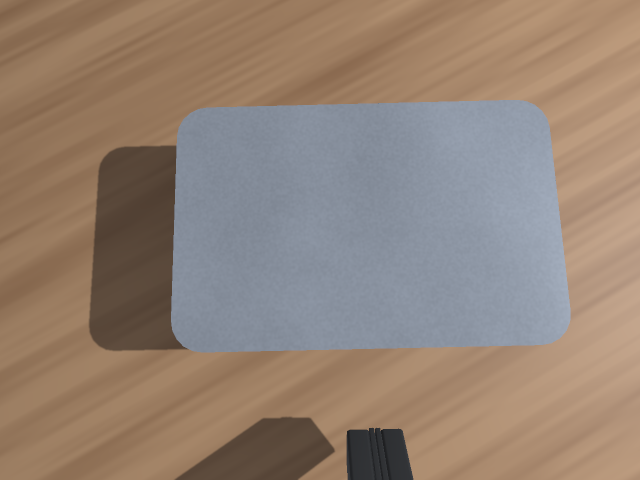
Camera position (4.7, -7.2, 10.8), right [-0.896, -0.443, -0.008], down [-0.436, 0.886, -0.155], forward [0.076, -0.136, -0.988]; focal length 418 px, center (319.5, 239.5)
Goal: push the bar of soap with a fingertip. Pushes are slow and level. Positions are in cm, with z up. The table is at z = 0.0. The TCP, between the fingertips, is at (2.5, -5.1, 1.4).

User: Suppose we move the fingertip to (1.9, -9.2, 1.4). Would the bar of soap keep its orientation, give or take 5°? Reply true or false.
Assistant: false
